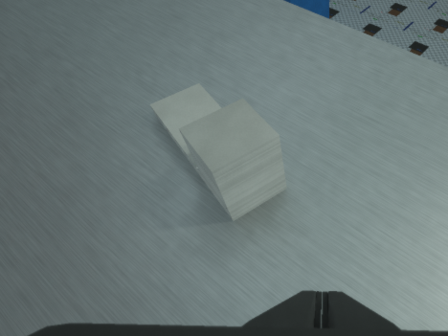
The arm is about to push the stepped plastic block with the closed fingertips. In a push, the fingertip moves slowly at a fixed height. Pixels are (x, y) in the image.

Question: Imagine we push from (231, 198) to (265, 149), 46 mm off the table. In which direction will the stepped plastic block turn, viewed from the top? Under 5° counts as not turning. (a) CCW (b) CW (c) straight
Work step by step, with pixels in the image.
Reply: In the image, it goes mostly up.
The center of mass is at (224, 149). Projected to the push's height, it's at (216, 126).
The push's line passes right of the center of mass.
Pushing up, right of the center of mass, turns it counterclockwise.
Answer: a
